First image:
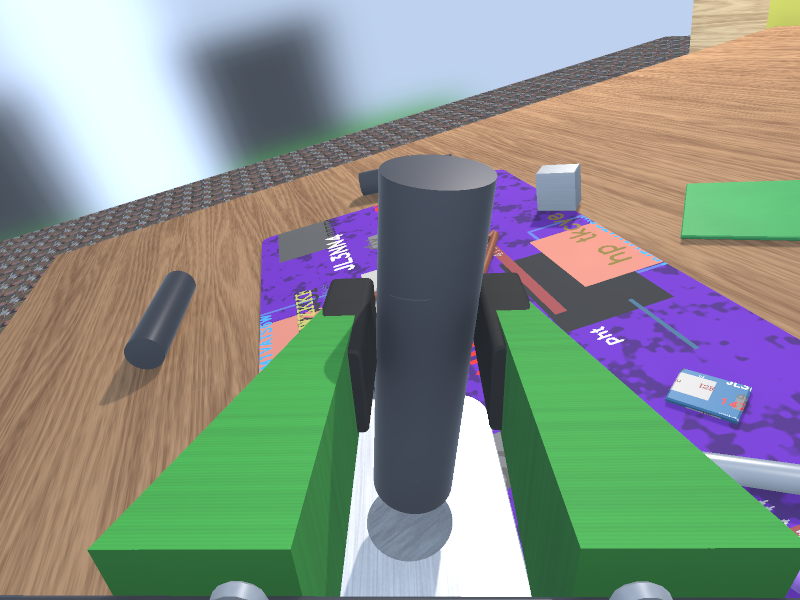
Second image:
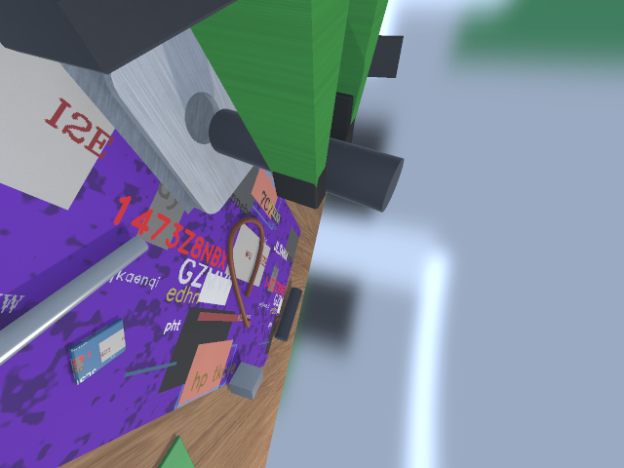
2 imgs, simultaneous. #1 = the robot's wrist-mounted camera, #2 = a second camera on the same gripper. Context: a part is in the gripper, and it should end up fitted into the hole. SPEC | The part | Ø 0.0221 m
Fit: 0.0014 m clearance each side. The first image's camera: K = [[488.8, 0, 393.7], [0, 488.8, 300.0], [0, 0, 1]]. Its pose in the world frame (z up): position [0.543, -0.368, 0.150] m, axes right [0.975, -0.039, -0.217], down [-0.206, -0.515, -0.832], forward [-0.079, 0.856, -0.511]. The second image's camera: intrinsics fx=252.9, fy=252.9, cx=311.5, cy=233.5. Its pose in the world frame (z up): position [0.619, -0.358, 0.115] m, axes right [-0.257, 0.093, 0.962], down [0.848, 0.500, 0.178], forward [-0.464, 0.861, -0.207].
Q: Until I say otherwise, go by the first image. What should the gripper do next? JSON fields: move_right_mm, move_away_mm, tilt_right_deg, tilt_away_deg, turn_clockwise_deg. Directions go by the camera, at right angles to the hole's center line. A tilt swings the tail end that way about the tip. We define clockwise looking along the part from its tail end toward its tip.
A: {"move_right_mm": -1.7, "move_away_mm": -3.6, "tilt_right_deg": -5, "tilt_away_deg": 1, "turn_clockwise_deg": 0}
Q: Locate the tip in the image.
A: (412, 478)
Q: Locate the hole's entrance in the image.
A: (409, 519)
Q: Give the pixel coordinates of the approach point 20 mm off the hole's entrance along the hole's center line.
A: (406, 473)
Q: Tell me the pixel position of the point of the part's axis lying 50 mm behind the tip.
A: (424, 334)
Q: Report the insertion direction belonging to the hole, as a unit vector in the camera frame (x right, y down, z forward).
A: [0.06, 0.85, 0.52]
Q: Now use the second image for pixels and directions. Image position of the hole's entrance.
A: (204, 119)
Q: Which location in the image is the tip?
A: (225, 132)
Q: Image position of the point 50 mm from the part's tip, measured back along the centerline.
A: (310, 159)
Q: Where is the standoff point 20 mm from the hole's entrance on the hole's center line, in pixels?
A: (236, 126)
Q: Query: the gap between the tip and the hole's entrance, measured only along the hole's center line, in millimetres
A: 13.0 mm
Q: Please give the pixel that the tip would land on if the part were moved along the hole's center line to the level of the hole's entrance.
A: (205, 127)
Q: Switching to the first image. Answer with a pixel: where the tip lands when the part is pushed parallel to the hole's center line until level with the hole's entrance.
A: (414, 508)
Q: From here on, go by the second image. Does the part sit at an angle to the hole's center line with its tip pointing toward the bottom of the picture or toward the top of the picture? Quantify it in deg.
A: Up, 3 degrees
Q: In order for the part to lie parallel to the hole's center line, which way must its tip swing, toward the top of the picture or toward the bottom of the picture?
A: Down
